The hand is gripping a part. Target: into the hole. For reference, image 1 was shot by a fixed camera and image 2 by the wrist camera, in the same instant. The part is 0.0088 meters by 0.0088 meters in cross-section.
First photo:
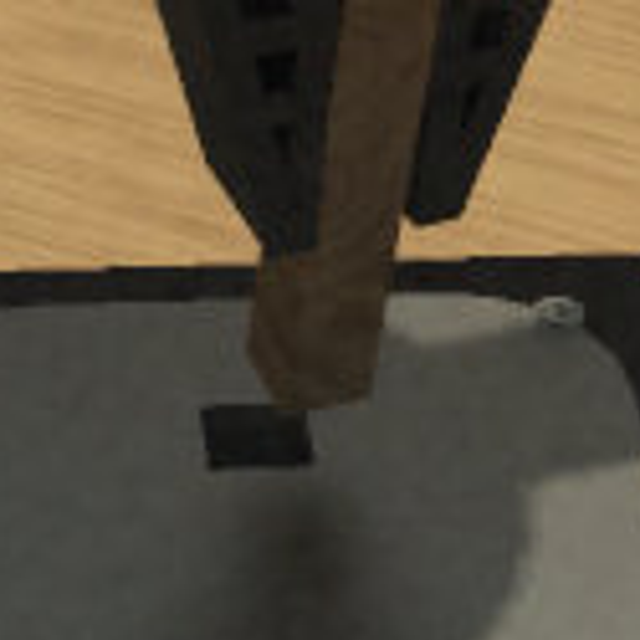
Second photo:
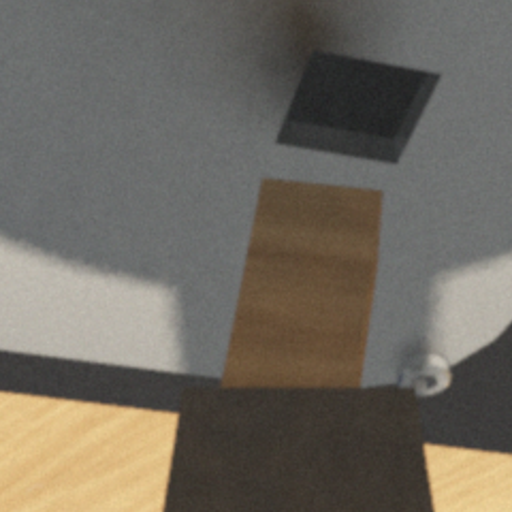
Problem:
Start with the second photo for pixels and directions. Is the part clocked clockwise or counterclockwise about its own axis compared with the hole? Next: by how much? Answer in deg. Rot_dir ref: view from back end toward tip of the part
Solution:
Counterclockwise, 17°

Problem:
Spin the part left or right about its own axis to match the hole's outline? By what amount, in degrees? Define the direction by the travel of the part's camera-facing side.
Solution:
Right, 17°

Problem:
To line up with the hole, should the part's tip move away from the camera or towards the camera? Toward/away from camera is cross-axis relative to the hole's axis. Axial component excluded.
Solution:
Towards

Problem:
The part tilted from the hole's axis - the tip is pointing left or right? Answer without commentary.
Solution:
Right

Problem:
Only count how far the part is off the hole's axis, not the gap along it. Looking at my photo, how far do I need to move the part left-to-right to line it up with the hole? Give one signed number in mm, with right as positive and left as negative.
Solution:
+3.2 mm

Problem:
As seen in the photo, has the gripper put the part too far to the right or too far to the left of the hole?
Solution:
It has put it too far to the left.
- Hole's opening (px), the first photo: [257, 436]
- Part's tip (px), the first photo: [307, 376]
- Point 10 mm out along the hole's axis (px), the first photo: [261, 345]
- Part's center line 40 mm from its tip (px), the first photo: [363, 26]
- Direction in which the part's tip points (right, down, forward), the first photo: [-0.09, 0.54, 0.83]
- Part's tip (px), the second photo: [321, 221]
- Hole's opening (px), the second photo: [356, 109]
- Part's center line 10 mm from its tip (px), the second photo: [303, 329]
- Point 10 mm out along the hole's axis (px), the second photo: [365, 212]
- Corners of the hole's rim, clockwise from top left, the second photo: [312, 49], [442, 74], [396, 164], [274, 143]
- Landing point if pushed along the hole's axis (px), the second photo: [316, 142]
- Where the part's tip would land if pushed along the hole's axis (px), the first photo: [303, 446]
